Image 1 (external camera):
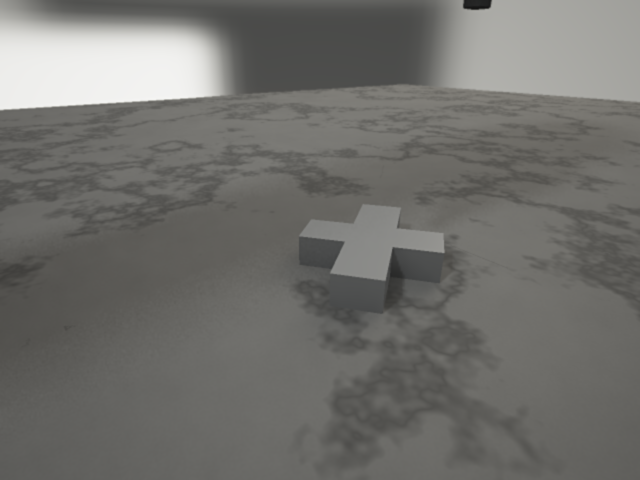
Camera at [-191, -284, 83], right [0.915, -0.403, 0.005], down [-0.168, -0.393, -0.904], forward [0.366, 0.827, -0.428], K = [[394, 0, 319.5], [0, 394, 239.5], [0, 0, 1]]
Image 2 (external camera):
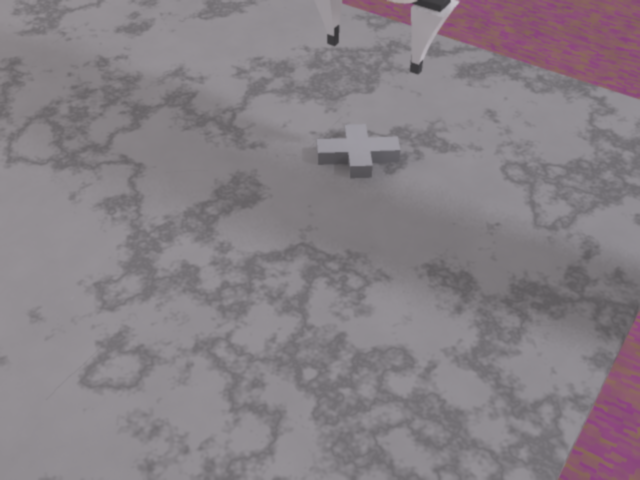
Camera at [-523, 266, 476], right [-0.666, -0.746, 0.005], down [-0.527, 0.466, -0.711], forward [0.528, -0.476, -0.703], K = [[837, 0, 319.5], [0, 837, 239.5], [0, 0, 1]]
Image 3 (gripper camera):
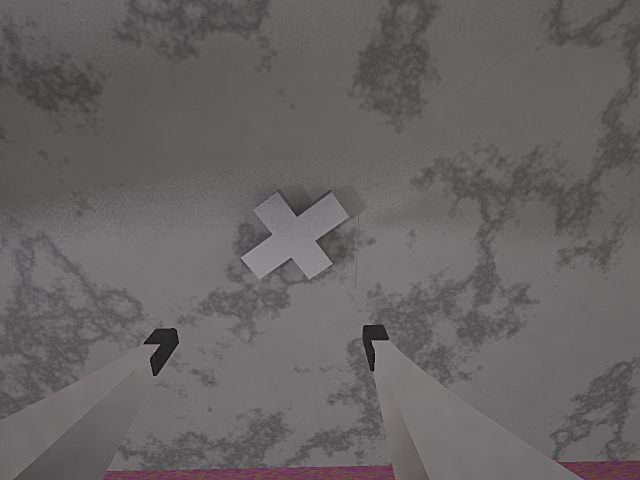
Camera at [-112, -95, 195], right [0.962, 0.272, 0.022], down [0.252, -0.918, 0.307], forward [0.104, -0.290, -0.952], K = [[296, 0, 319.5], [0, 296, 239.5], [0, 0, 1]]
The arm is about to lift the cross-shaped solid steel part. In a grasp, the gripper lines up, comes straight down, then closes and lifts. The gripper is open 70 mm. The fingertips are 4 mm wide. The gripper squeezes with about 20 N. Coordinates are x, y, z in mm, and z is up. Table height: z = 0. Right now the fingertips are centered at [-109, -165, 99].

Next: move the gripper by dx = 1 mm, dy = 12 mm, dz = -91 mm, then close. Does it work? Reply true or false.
true

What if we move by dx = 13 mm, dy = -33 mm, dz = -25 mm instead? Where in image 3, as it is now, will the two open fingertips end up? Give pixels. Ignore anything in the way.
[218, 364] and [359, 361]

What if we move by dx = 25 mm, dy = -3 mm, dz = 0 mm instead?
[242, 355] and [420, 351]
